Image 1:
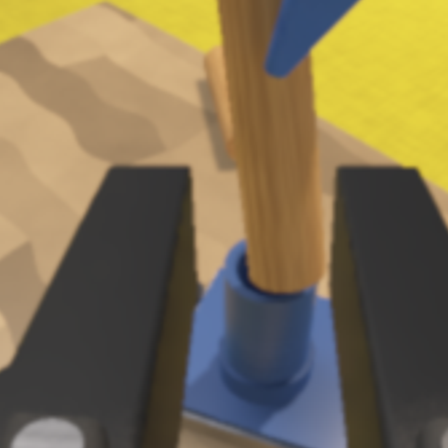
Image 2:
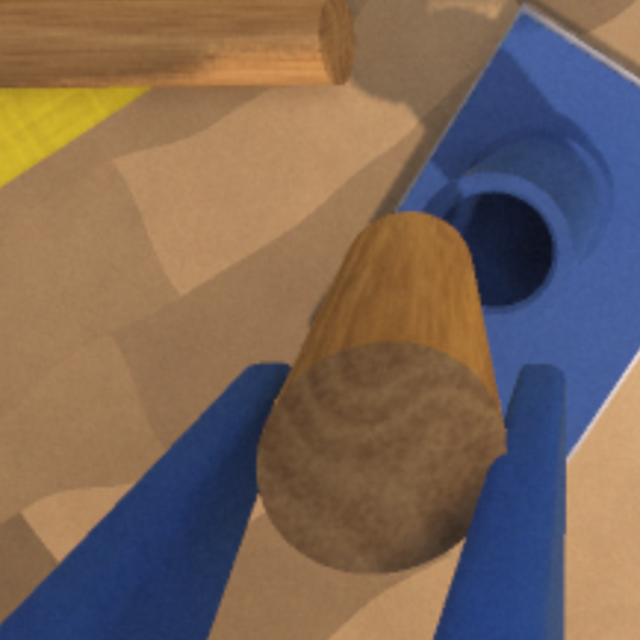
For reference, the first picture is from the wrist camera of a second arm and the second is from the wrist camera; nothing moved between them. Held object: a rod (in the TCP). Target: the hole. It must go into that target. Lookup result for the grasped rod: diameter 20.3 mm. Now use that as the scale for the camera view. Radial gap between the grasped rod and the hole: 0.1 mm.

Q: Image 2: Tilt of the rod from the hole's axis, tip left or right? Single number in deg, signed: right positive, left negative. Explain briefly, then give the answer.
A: Tip at x=408, y=273
50 mm back along its center line: x=397, y=361
If it were straight, that would be at x=268, y=396
The difference has a component of 123.3 px right
At about 8.83 px/mm, that's 123.3 / 8.83 = 14.0 mm
Its rear end leans asin(14.0 / 50) = 16° that way, so its tip points left
Answer: -16
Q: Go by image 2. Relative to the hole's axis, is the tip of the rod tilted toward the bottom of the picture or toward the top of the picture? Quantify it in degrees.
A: 4° down
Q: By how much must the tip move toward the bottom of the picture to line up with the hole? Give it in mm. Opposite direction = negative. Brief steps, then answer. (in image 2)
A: Tip at x=408, y=273, hole at x=492, y=251
Gap along the axis ≈ 10.0 mm
Pushed straight in, it lands at x=426, y=257
Its miss has a component of 6.7 px toward the bottom of the picture
Scale that way ≈ 5.67 px/mm
Offset = 6.7 / 5.67 = 1.2 mm
Answer: -1.2
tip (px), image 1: x=288, y=270
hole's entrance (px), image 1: x=271, y=266
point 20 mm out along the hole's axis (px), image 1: x=275, y=215
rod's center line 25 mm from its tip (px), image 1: x=280, y=185
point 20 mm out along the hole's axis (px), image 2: x=462, y=284
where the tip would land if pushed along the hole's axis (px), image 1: x=285, y=295
